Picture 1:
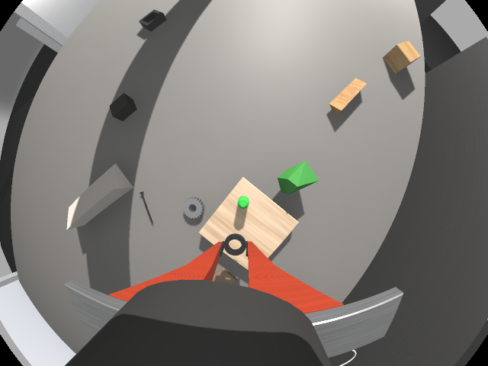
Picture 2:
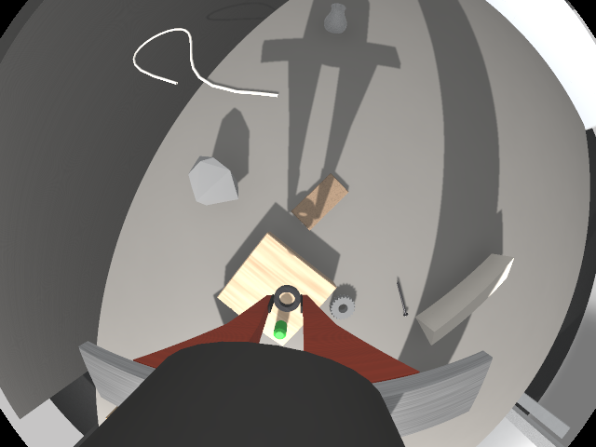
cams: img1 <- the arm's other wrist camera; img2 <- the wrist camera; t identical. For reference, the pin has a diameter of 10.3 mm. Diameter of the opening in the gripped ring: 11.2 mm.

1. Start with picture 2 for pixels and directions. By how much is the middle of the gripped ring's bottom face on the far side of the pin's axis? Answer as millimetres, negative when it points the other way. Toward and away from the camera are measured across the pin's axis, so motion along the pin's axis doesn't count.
-35

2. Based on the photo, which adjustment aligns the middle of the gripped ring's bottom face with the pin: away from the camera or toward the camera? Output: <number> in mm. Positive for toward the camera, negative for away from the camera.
-35

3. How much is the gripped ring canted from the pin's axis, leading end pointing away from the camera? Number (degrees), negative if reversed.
0
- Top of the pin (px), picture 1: (243, 203)
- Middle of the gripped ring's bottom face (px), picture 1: (235, 243)
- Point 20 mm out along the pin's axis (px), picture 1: (242, 206)
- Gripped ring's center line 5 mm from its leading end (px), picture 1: (234, 245)
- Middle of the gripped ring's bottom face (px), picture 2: (287, 296)
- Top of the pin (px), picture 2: (279, 335)
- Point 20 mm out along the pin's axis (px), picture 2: (277, 348)
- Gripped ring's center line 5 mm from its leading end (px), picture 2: (286, 299)
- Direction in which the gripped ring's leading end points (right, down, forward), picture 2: [0.01, -0.01, 1.00]
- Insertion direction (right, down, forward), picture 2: [0.00, 0.00, 1.00]
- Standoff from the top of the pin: 5 mm
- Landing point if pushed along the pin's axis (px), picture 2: (287, 294)
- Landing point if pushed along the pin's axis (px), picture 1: (235, 241)
